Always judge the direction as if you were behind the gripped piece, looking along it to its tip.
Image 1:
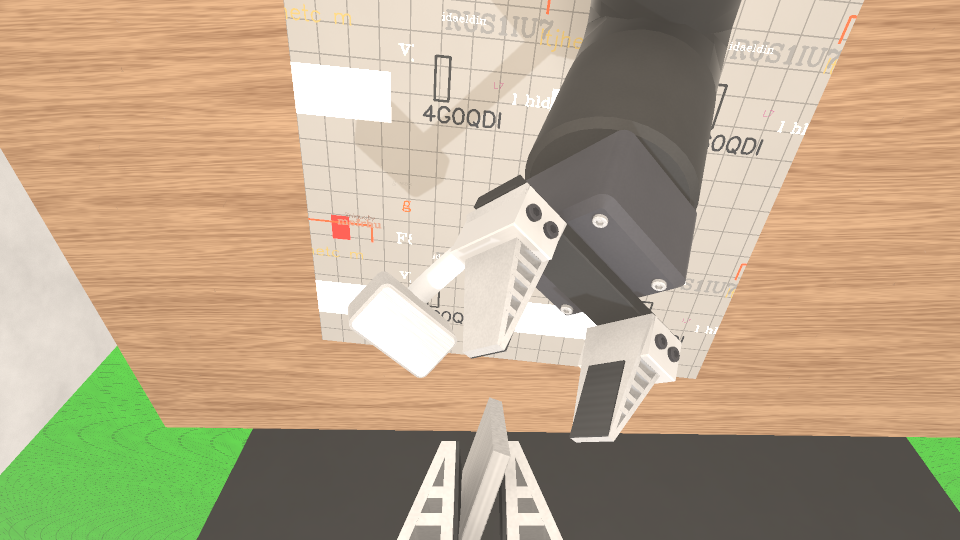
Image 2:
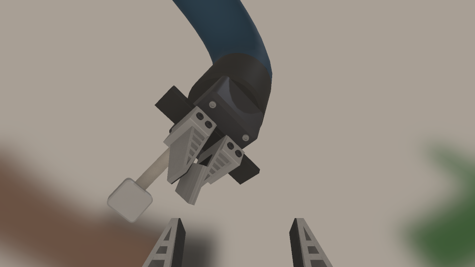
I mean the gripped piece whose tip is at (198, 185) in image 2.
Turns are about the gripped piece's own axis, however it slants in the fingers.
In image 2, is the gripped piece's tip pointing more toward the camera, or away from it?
toward

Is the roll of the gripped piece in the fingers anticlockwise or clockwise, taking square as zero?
clockwise
